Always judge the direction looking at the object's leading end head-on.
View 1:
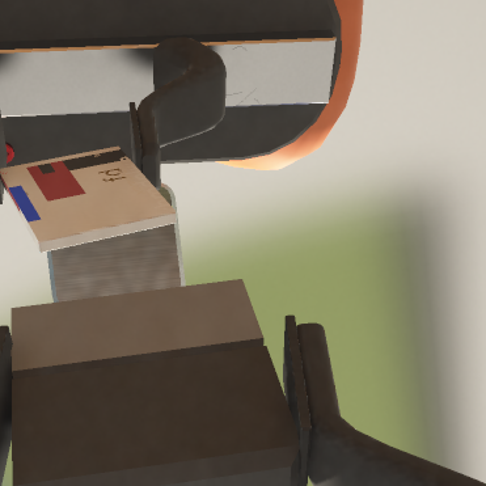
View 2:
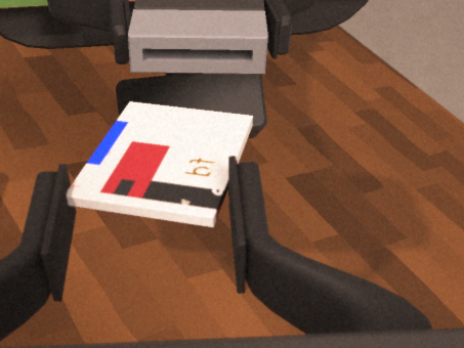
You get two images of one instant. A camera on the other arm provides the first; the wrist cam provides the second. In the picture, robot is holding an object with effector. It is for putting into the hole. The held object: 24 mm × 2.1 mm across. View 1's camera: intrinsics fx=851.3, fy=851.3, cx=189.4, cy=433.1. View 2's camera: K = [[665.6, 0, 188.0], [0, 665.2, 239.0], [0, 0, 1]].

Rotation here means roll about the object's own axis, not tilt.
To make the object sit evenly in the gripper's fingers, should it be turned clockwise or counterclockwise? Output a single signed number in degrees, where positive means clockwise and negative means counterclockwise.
+2.0

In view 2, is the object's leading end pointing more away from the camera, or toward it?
Away
